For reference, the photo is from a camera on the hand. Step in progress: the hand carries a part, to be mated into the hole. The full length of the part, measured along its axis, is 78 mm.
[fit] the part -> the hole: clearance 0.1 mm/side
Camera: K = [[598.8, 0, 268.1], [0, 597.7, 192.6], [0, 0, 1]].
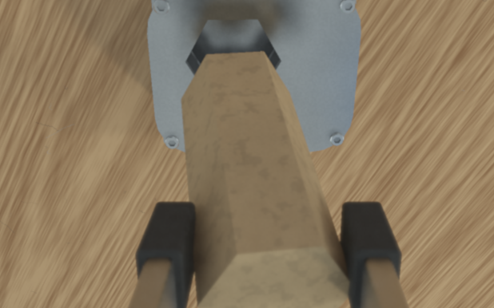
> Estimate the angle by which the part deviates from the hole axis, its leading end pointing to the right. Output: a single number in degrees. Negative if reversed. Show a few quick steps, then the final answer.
Leading end at [235, 95]
50 mm back along its center line: [259, 207]
If it were straight, that would be at [241, 179]
The difference has a component of 16.6 px to the right
At about 4.27 px/mm, that's 16.6 / 4.27 = 3.9 mm
Its back end leans asin(3.9 / 50) = 4° that way, so its leading end points to the left
Answer: -4

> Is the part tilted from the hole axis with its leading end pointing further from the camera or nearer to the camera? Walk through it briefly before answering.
If it were straight, the part would be seen about 22° from end-on
It's seen about 32° from end-on
Its back end leans 32 - 22 = 10° further from the camera, so its leading end points nearer to the camera
Answer: Nearer

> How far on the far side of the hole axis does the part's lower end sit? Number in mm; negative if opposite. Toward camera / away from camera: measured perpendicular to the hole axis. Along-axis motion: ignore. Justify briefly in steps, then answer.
Leading end at [235, 95], hole at [233, 61]
Gap along the axis ≈ 30.8 mm
Pushed straight in, it lands at [233, 61]
Its miss has a component of 0.1 px nearer to the camera
Scale that way ≈ 2.8 px/mm
Offset = 0.1 / 2.8 = 0.0 mm
Answer: 0.0

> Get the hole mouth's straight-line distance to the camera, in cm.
21.2 cm

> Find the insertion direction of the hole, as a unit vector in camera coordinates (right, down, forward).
[-0.07, -0.52, 0.85]

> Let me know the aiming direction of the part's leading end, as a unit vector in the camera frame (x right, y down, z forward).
[-0.15, -0.65, 0.74]

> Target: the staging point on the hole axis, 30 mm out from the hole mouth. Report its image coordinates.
[235, 94]

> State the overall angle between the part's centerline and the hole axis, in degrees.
11
